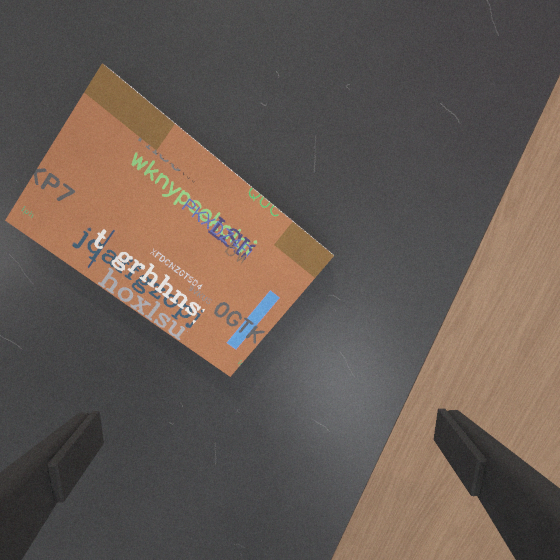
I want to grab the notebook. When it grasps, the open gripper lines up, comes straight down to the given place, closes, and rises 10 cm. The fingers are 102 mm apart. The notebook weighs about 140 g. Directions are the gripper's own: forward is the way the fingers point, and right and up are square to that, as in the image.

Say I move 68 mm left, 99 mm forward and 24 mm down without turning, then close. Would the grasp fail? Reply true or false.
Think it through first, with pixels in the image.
Open fingertips: (75, 351) and (244, 351)
Their height above the table: 6 mm
Way in: a finger hits the notebook at (243, 347).
Answer: true
